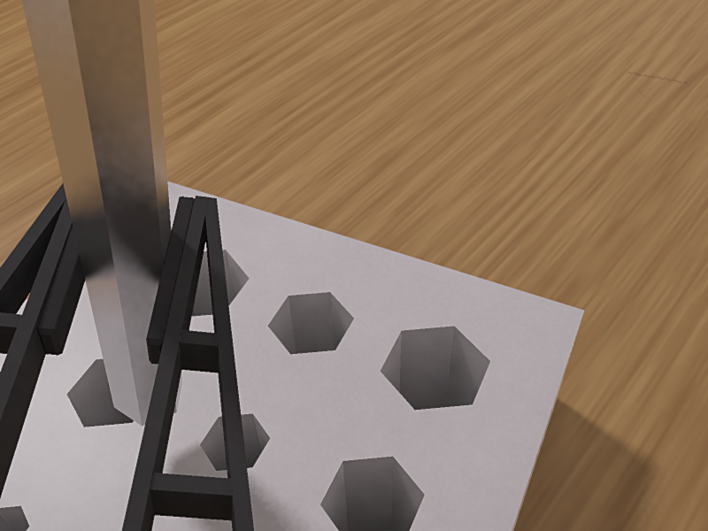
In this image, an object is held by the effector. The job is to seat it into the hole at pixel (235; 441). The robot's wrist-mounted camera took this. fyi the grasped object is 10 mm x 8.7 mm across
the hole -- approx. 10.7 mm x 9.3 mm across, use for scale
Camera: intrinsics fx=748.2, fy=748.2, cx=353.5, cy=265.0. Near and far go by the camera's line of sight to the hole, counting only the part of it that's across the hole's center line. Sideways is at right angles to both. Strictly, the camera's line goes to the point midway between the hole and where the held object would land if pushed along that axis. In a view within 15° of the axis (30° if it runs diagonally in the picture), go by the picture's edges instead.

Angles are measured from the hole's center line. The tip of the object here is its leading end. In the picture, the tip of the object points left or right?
left
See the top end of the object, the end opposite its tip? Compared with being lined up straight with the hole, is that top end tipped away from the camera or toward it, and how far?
Toward the camera, 8 degrees.
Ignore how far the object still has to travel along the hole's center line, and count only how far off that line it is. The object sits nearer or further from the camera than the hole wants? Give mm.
Further, 6 mm.
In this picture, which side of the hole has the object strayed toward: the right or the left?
It has strayed toward the left.
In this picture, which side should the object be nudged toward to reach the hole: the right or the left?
It should be nudged toward the right.
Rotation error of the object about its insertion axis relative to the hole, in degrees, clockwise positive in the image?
-24
